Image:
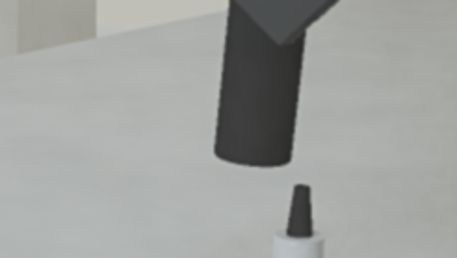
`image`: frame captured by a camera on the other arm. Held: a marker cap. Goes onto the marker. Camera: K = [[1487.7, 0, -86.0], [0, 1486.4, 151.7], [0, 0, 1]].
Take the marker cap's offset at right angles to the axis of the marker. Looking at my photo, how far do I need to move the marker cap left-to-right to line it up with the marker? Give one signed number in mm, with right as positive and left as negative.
+5.7 mm
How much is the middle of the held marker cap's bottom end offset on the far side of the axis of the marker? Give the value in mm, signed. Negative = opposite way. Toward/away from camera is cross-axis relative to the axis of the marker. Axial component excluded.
8.3
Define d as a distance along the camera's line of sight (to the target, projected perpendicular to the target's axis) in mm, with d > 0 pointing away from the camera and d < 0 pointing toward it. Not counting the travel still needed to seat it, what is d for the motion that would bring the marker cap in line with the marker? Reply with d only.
-8.3
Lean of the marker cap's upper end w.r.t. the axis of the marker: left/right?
Right
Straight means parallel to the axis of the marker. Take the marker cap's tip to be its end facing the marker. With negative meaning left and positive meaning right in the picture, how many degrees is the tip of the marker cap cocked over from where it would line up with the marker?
-3°
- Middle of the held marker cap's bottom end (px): [252, 158]
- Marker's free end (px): [302, 186]
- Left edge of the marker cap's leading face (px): [213, 154]
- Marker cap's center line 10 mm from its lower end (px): [261, 75]
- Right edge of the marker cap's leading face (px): [291, 162]
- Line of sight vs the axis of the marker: 76 deg
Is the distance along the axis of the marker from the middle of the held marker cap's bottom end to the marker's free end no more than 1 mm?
Yes
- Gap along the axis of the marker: 0.9 mm
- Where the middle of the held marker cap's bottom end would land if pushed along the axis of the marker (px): [251, 165]
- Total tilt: 3 deg
